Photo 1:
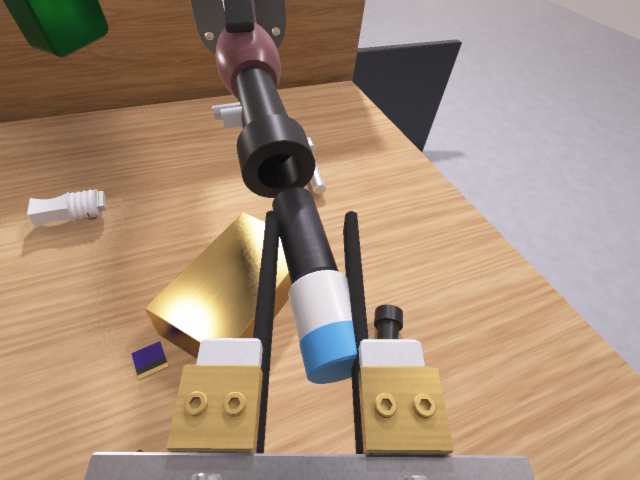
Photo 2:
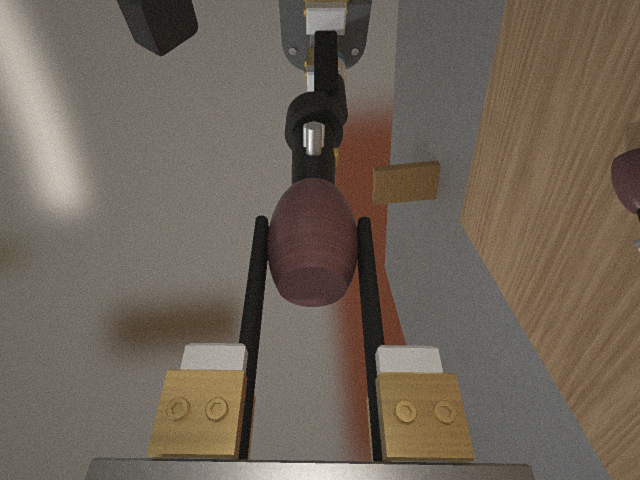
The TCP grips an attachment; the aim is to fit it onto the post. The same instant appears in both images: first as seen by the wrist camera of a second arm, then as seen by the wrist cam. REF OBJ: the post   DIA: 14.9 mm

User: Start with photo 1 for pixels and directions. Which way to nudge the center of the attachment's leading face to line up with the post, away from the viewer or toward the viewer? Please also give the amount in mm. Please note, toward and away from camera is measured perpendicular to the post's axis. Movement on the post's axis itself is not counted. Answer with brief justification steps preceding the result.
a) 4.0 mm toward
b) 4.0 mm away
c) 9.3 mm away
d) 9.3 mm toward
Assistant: Photo 1: leading end at (279, 171), post at (291, 198)
Photo 2: leading end at (314, 117), post at (332, 118)
Let g be the gap along the axis, d the offset away from photo 1's camera, and s the offset to the right in photo 1
s ≈ -1.4 mm
In photo 1 it looks 9.9 mm out along the axis: 0.73 g - 0.68 d - 0.01 s = 9.9
In photo 2 it looks -8.7 mm across the axis (right is positive): 0.97 d - 0.25 s = -8.7
Solving: g = 4.9 mm, d = -9.3 mm
Answer: c
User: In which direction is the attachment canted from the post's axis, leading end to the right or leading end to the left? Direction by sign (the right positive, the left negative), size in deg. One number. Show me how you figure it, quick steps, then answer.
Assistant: Leading end at (279, 171)
50 mm back along its center line: (257, 93)
If it were straight, that would be at (257, 93)
The difference has a component of 0.0 px to the right
At about 2.36 px/mm, that's 0.0 / 2.36 = 0.0 mm
Its tail end leans asin(0.0 / 50) = 0° that way
Answer: 0
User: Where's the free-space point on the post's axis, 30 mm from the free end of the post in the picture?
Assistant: (276, 146)
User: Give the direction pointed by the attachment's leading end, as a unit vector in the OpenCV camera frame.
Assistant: [0.24, 0.78, -0.58]
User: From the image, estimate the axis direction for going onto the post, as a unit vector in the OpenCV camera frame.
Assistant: [0.24, 0.78, -0.58]
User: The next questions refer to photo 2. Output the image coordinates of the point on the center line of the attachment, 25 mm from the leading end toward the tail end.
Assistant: (313, 148)
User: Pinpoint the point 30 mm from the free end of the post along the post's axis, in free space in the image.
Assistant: (334, 154)
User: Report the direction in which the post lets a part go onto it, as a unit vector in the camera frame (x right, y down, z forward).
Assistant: [0.01, -0.74, 0.67]
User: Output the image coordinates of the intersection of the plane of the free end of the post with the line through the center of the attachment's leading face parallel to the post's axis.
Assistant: (314, 112)
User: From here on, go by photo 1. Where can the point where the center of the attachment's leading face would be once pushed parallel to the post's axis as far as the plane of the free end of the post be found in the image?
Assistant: (282, 181)
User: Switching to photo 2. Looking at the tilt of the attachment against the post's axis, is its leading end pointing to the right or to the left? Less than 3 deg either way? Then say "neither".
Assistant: neither
